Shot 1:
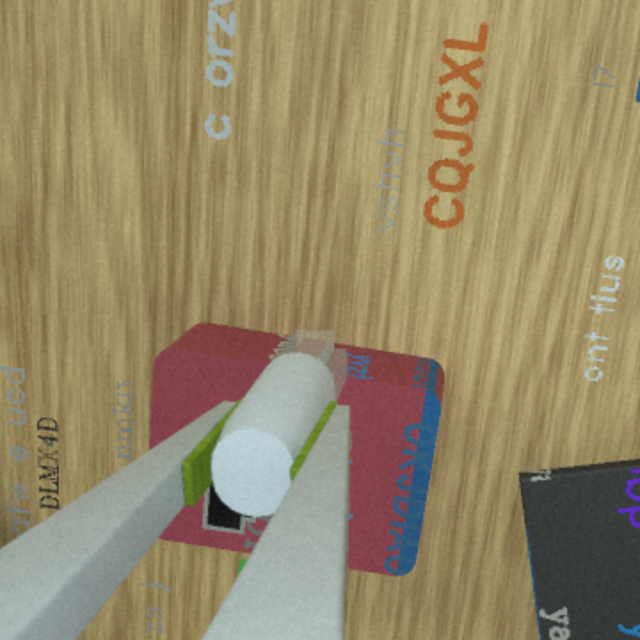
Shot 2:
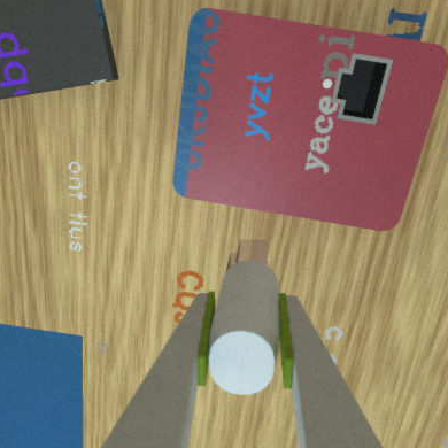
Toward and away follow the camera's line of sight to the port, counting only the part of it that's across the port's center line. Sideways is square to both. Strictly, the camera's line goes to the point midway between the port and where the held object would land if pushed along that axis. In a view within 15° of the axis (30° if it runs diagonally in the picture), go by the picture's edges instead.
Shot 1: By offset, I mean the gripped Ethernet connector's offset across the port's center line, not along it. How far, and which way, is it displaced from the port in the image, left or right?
0.8 mm right
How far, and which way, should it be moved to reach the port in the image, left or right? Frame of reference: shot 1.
0.8 mm left
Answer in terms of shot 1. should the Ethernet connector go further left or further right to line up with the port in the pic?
further left
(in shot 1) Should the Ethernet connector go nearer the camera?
No
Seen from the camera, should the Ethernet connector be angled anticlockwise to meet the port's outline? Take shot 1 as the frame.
No
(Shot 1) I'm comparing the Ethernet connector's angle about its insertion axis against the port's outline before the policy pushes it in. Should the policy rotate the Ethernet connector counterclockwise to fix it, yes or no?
No.
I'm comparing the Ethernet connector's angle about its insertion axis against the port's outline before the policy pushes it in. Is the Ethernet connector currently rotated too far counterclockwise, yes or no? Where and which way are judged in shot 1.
Yes.
